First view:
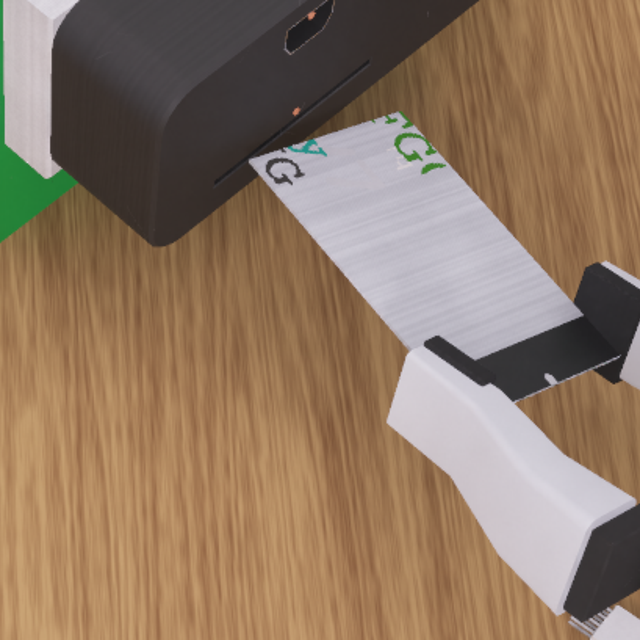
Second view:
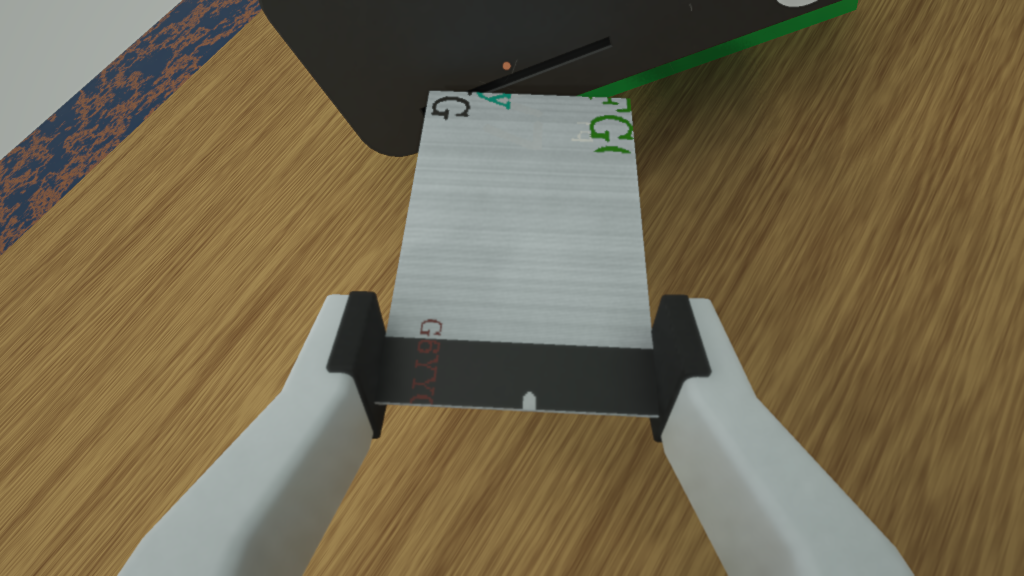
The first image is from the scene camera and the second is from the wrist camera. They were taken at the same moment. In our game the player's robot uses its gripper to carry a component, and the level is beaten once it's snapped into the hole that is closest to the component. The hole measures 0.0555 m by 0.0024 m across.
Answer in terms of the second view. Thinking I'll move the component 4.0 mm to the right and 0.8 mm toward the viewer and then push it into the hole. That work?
Not yet. That move goes the wrong way. Swing the component's back end 8° to the right and 5° toward the viewer, pivoting on its tip. Roll it 20° anticlockwise, as seen from its back end. Move the component 4.0 mm to the left and 0.8 mm toward the viewer. Then push it straight in.
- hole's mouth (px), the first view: (294, 121)
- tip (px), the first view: (326, 135)
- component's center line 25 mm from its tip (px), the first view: (388, 206)
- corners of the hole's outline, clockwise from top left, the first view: (215, 181), (371, 58), (370, 64), (215, 187)
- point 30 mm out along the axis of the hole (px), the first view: (382, 193)
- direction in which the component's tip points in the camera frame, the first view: [-0.55, -0.75, 0.38]
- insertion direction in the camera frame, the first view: [-0.67, -0.64, 0.38]
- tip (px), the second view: (529, 95)
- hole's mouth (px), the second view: (512, 78)
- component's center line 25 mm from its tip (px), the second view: (526, 165)
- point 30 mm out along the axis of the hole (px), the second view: (522, 151)
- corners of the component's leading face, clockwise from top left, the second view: (434, 90), (624, 97), (624, 100), (435, 93)
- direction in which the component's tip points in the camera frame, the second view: [0.05, -0.87, 0.48]
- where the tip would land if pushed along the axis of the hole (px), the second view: (526, 78)
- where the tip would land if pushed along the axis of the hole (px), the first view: (304, 117)
